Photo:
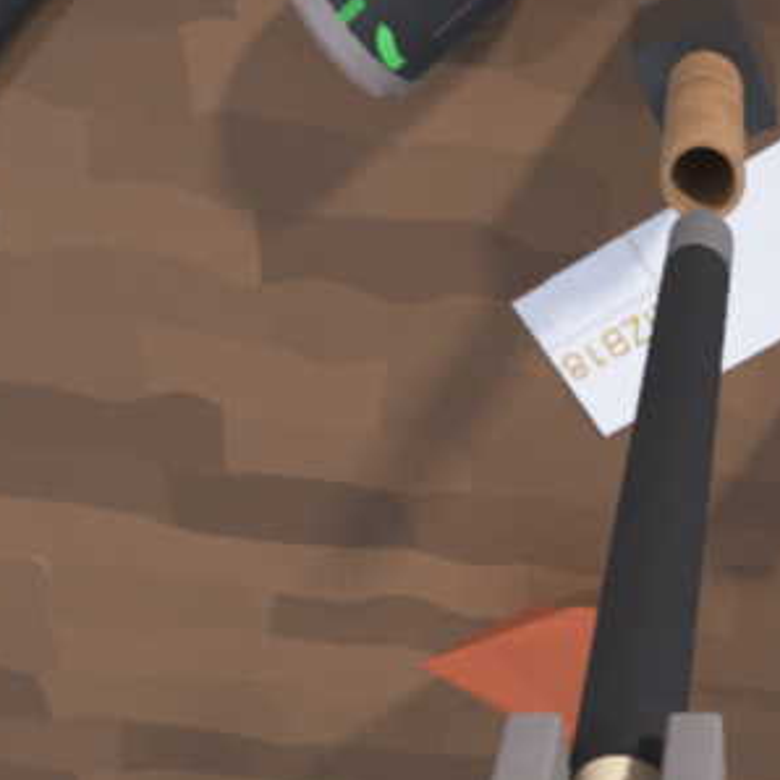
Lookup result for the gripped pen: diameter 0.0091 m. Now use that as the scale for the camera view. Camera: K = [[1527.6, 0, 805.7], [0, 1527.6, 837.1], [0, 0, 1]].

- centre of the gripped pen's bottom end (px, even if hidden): (701, 240)
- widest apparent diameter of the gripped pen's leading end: 53 px
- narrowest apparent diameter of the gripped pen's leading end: 50 px
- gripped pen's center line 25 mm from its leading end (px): (691, 312)
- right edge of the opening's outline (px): (736, 182)
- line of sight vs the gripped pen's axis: 20.2°
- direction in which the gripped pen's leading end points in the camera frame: [0.00, -0.66, 0.75]
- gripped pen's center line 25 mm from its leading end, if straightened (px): (699, 313)
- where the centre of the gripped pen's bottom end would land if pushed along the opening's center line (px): (703, 181)
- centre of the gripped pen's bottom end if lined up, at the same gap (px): (701, 240)

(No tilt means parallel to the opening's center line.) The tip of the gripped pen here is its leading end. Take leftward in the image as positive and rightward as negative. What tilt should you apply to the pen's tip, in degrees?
2.5°

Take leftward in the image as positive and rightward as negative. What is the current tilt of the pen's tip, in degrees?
-2.5°

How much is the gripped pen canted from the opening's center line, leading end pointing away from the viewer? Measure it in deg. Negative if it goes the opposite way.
0.2
